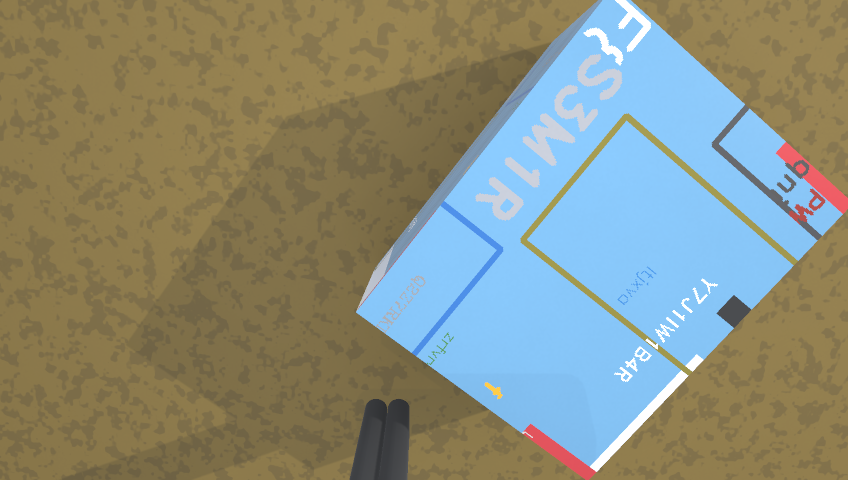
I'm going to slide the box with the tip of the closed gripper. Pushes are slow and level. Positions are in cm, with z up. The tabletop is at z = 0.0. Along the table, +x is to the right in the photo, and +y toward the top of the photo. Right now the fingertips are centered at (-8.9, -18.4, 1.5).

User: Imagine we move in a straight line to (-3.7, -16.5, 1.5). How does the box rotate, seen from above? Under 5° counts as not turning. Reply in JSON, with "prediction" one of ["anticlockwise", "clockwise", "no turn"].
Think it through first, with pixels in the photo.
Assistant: The push goes from (387, 415) to (558, 356).
In the photo, it goes mostly right.
The center of mass is at (568, 241). Projected to the push's height, it's at (561, 237).
The push's line passes below the center of mass.
Pushing right, below the center of mass, turns it counterclockwise.
Answer: {"prediction": "anticlockwise"}

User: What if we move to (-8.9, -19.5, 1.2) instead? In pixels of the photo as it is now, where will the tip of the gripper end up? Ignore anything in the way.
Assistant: (389, 441)

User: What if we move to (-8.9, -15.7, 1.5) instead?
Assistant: (386, 333)

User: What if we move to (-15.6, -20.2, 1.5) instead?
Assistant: (174, 467)
